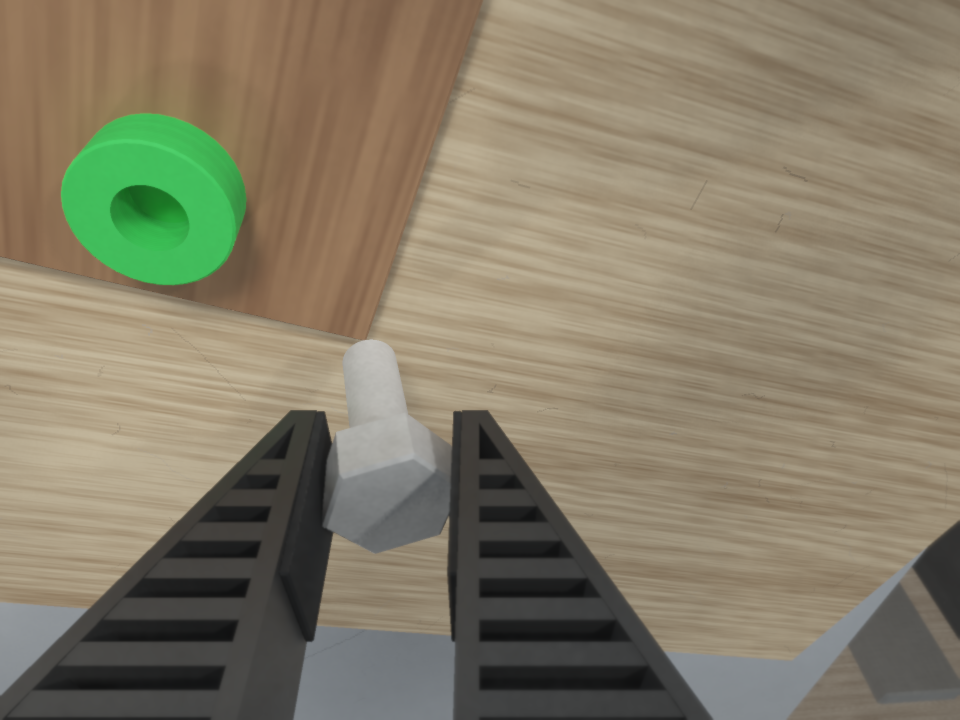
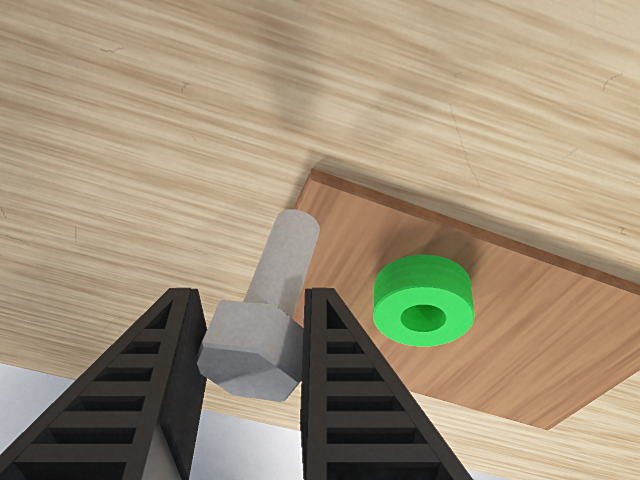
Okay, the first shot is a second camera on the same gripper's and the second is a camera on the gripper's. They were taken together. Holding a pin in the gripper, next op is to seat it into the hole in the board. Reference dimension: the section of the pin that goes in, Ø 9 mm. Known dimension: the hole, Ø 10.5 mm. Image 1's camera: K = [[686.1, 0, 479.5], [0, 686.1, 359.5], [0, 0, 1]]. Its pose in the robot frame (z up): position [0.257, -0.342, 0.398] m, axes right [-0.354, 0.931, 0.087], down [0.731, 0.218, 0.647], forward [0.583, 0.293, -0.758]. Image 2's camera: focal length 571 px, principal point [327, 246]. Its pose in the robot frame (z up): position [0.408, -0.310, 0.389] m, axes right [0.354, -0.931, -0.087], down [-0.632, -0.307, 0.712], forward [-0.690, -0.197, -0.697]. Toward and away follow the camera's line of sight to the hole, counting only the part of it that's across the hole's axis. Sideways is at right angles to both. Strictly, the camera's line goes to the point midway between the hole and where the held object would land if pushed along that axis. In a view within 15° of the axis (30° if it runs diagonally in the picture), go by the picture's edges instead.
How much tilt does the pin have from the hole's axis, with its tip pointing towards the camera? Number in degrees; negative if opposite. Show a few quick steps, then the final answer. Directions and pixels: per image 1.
Tip at [369, 361]
30 mm back along its center line: [390, 490]
If it were straight, that would be at [361, 504]
The difference has a component of 17.3 px nearer to the camera
At about 4.96 px/mm, that's 17.3 / 4.96 = 3.5 mm
Its back end leans asin(3.5 / 30) = 7° that way, so its tip points further from the camera
Final answer: -7

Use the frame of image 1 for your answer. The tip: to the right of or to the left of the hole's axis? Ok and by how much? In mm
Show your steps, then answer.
Tip at [369, 361], hole at [150, 219]
Gap along the axis ≈ 0.8 mm
Pushed straight in, it lands at [369, 358]
Its miss has a component of 244.7 px to the right
Scale that way ≈ 6.73 px/mm
Offset = 244.7 / 6.73 = 36.4 mm
Final answer: Right, 36.4 mm

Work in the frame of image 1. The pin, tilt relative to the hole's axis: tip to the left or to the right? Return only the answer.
Left

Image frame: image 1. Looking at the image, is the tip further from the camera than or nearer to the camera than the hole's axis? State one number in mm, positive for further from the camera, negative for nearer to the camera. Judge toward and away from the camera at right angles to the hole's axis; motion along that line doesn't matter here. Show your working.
Image 1: tip at [369, 361], hole at [150, 219]
Image 2: tip at [297, 225], hole at [423, 318]
Let g be the gap along the axis, d the offset away from image 1's camera, and s the offset to the right in image 1
s ≈ 36.4 mm
In image 1 it looks 3.8 mm out along the axis: 0.56 g + 0.79 d - 0.24 s = 3.8
In image 2 it looks -18.5 mm out along the axis: 0.79 g - 0.53 d - 0.3 s = -18.5
Solving: g = 0.7 mm, d = 15.4 mm
Final answer: 15.4

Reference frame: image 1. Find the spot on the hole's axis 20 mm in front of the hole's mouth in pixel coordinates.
[103, 301]

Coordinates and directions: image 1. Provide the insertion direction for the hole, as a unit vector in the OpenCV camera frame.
[-0.09, -0.65, 0.76]

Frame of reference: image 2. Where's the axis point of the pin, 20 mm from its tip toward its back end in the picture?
[268, 308]

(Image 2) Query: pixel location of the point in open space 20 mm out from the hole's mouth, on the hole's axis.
[426, 396]

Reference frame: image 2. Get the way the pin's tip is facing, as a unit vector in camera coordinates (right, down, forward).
[0.22, -0.74, 0.63]

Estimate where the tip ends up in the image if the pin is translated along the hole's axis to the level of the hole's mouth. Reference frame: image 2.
[298, 222]

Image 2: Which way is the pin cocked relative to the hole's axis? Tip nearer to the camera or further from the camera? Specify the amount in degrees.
Nearer, 4°
